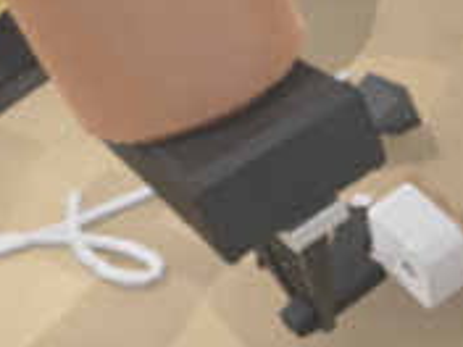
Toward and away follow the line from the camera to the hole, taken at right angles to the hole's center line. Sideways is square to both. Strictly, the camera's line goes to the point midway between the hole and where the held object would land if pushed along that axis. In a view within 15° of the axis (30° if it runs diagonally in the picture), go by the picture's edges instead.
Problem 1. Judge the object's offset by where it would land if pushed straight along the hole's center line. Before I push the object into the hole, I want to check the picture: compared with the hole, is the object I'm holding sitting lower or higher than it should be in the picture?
higher
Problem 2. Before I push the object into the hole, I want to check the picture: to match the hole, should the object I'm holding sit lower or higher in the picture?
lower
